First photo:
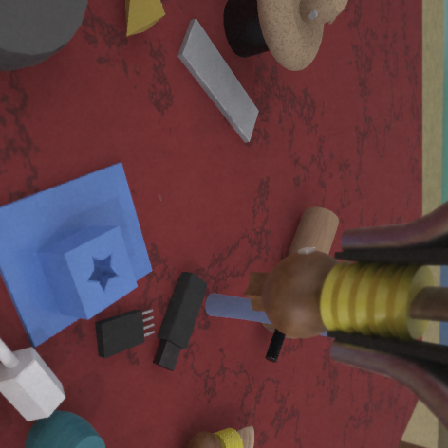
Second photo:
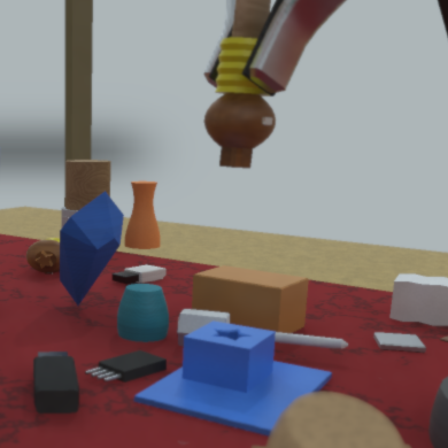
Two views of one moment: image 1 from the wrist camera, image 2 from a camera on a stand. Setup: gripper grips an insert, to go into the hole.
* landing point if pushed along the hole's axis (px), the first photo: (107, 275)
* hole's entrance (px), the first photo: (104, 271)

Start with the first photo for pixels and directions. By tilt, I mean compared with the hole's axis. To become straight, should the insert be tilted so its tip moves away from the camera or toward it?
It should be tilted so its tip moves toward the camera.

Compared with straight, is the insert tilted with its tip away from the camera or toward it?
It's tilted with its tip away from the camera.
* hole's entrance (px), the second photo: (230, 334)
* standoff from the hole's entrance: 61.9 mm
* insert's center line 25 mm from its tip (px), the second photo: (243, 94)
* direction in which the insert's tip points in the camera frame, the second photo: [-0.06, 0.97, 0.24]
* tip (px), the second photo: (234, 167)
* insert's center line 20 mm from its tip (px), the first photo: (322, 294)
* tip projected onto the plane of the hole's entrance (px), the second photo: (224, 333)
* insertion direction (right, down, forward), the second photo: [0.00, 0.97, 0.24]
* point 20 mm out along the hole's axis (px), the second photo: (233, 282)
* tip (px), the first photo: (254, 289)

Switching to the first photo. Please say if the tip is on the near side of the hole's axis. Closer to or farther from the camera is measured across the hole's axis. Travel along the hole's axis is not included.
no

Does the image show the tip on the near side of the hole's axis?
no
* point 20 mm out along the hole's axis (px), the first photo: (143, 275)

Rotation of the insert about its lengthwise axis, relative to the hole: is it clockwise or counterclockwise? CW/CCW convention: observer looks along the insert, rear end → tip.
clockwise

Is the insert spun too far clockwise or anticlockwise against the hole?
clockwise

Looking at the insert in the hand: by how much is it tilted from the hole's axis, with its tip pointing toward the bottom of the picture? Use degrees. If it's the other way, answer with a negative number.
+1
